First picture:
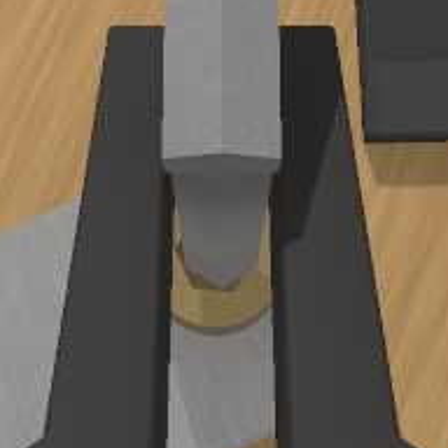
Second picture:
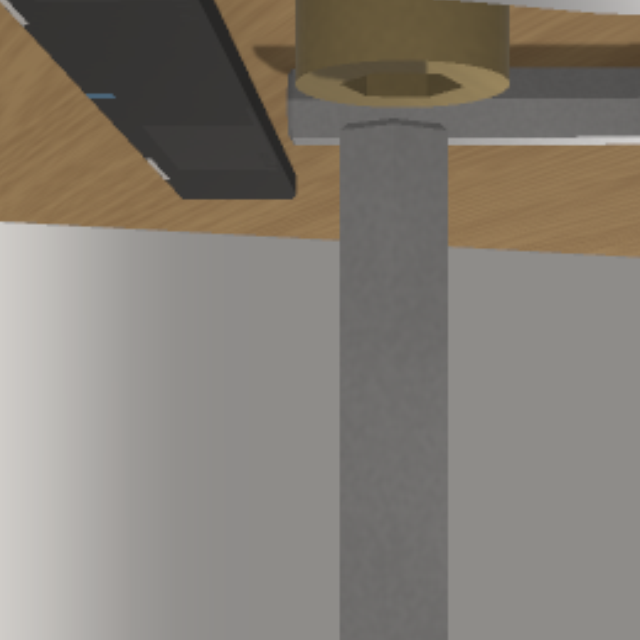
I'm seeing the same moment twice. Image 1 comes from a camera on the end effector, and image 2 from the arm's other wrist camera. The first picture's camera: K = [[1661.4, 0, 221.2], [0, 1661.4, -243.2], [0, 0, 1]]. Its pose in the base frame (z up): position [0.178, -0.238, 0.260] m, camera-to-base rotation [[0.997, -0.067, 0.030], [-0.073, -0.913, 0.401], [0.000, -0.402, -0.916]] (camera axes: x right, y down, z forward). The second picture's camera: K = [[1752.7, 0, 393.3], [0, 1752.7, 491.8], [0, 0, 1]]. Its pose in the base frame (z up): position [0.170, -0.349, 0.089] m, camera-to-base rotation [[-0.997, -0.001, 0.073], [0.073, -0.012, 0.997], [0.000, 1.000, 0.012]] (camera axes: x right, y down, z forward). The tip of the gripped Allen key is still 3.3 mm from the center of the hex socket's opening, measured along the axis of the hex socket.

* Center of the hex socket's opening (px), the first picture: x=216, y=252
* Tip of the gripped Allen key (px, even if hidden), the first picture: x=221, y=246
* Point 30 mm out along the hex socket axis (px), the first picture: x=215, y=214
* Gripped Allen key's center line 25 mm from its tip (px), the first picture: x=221, y=213
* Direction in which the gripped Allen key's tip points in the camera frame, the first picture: [0.00, 0.40, 0.92]
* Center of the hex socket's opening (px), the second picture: x=402, y=85
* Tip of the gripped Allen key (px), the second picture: x=393, y=128
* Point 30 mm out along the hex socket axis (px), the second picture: x=402, y=474
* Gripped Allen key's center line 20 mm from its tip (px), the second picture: x=393, y=387
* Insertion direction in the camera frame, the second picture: [0.00, -1.00, -0.01]
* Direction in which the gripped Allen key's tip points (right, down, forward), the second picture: [0.00, -1.00, -0.01]
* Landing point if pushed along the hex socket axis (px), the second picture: x=393, y=86
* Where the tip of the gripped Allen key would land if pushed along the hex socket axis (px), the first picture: x=221, y=249

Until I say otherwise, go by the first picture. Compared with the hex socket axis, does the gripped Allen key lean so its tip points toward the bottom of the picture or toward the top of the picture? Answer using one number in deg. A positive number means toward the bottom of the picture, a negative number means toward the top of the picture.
0.0
